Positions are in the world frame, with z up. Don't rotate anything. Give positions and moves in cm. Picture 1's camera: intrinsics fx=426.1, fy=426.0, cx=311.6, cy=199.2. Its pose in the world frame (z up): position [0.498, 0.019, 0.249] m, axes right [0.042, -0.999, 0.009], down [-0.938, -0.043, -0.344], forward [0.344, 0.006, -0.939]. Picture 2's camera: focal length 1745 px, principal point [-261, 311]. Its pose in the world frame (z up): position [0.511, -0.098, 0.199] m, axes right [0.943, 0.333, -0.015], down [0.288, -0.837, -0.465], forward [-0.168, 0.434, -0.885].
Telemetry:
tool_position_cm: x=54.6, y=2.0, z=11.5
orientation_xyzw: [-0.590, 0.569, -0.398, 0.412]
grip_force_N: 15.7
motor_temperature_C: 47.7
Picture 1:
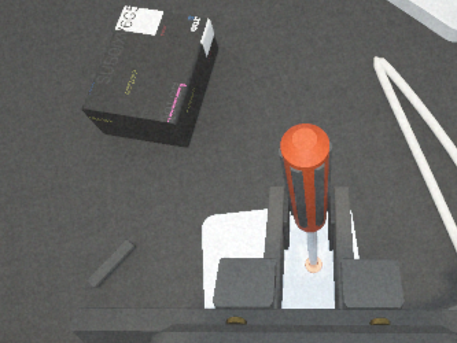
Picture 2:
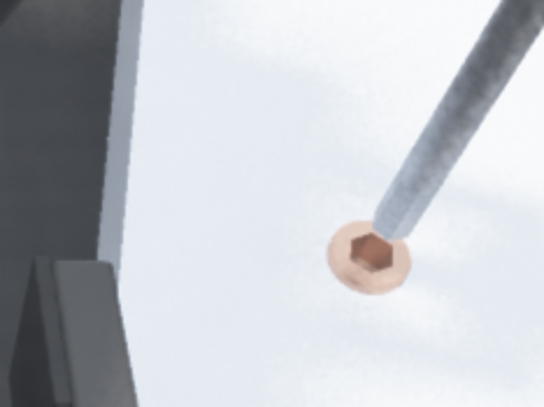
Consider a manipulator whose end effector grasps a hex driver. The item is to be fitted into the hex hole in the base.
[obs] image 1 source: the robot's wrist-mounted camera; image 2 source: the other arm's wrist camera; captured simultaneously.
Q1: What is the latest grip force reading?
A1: 15.7 N

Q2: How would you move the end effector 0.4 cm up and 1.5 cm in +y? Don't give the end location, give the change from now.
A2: x=0.0, y=1.5, z=0.4
